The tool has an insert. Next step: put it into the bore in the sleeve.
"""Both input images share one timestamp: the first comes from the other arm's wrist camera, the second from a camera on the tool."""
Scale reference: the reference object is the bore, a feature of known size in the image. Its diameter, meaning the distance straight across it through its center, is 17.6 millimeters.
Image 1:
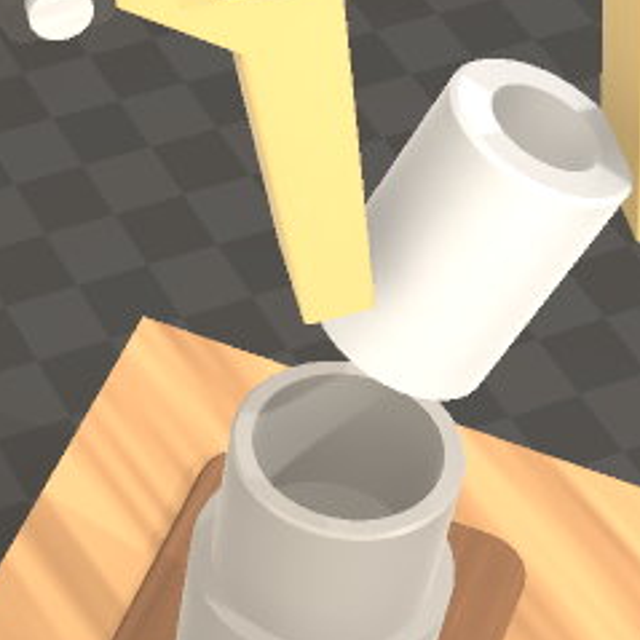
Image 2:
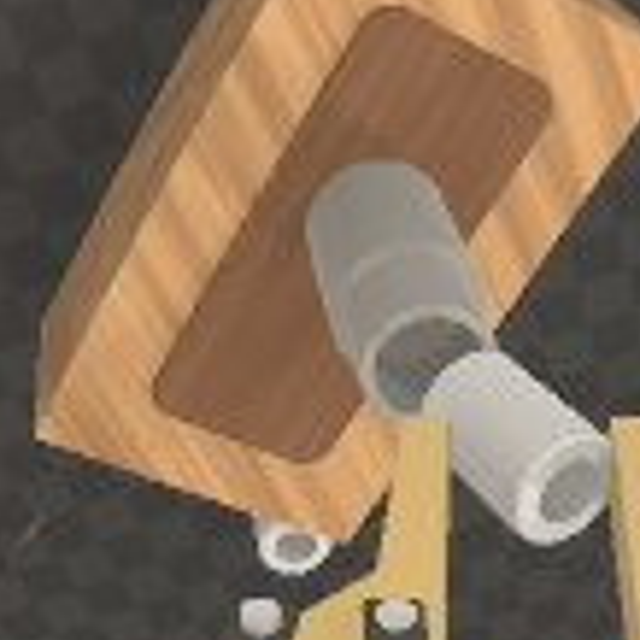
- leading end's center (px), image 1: (400, 326)
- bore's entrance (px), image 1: (348, 445)
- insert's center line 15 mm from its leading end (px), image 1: (489, 204)
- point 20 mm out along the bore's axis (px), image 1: (383, 291)
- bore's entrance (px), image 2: (430, 368)
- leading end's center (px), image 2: (470, 403)
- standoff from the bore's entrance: 13 mm
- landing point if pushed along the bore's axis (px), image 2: (450, 354)
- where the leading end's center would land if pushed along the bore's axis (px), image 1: (376, 425)
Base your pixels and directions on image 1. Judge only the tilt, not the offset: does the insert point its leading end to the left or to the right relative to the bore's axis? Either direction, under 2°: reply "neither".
left
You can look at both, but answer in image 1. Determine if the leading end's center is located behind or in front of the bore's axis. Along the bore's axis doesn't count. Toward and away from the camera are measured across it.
behind
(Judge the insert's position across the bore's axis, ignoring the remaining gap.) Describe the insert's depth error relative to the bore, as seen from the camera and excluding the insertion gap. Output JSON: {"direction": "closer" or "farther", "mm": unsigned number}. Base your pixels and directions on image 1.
{"direction": "farther", "mm": 3}
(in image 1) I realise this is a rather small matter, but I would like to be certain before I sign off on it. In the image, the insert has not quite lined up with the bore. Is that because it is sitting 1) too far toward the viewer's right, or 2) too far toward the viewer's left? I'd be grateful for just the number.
1
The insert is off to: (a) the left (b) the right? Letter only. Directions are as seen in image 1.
b
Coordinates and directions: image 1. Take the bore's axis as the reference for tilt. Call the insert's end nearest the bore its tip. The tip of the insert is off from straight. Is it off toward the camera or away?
toward
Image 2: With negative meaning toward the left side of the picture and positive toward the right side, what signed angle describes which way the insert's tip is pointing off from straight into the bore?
-19.1°
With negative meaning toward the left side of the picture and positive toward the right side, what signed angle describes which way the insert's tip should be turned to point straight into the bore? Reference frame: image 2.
+19.1°
